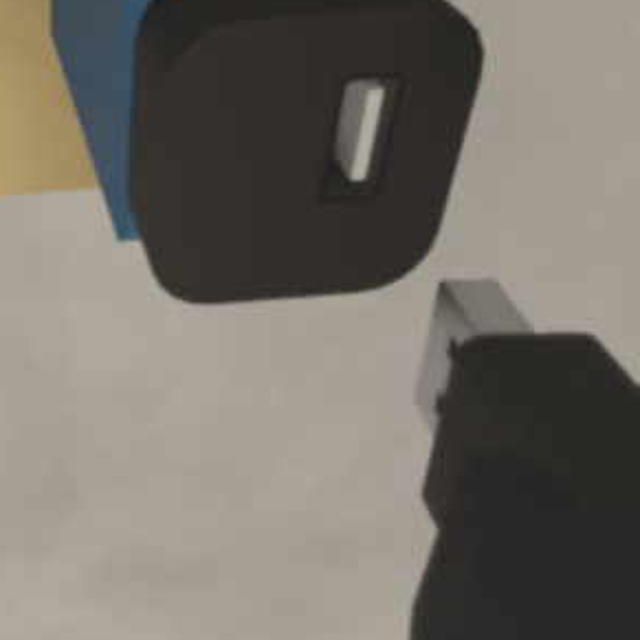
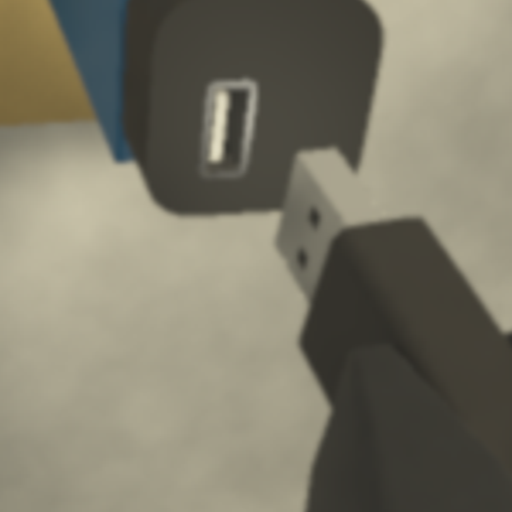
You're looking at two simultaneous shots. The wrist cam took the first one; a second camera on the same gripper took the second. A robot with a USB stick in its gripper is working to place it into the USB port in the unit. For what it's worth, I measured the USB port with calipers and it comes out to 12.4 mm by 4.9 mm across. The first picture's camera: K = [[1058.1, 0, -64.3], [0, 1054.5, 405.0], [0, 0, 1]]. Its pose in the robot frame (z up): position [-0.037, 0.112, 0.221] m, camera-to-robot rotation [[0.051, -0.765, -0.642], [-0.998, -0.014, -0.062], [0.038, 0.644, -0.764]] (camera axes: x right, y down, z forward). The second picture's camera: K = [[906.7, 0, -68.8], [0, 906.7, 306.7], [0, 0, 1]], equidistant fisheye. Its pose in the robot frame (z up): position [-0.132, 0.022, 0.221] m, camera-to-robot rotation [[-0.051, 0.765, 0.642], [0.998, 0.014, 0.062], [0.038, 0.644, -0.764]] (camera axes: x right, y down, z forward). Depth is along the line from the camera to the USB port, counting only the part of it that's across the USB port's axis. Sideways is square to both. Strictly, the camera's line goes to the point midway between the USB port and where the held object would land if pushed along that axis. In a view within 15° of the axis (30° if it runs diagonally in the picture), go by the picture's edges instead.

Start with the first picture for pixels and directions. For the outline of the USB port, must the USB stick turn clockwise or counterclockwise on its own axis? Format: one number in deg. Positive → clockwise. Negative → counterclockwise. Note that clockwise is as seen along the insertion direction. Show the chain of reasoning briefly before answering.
Across its tip, its midline runs from (424, 342) to (480, 341)
Matched to the USB port, that would run from (424, 342) to (480, 341)
So it's rolled about 0°
=> 0
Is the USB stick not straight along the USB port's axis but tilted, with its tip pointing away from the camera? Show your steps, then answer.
If it were straight, the USB stick would be seen about 45° from end-on
It's seen about 36° from end-on
Its tail end leans 45 - 36 = 9° towards the camera, so its tip points away from the camera
=> Yes
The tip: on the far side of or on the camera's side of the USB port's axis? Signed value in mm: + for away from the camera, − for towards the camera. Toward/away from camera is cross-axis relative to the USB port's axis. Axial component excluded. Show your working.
The first picture: tip at (452, 341), USB port at (360, 140)
The second picture: tip at (303, 196), USB port at (227, 130)
Let g be the gap along the axis, d the offset away from the first picture's camera, and s the offset to the right in the first picture
s ≈ -3.6 mm
In the first picture it looks 18.3 mm out along the axis: 0.57 g + 0.82 d + 0.02 s = 18.3
In the second picture it looks 9.5 mm out along the axis: 0.57 g - 0.82 d + 0.07 s = 9.5
Solving: g = 24.7 mm, d = 5.3 mm
=> +5.3
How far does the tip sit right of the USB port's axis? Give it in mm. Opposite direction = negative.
-3.6
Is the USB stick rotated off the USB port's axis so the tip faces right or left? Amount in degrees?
1° right
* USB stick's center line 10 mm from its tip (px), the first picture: (494, 407)
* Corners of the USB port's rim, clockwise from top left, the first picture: (346, 82), (398, 77), (373, 194), (325, 198)
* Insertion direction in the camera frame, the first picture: [-0.04, -0.64, 0.76]
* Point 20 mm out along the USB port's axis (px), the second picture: (282, 222)
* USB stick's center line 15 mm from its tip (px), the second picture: (372, 305)
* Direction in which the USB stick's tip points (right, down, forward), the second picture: [-0.16, -0.72, 0.68]
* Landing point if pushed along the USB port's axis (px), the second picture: (229, 84)
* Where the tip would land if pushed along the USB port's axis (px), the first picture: (353, 197)
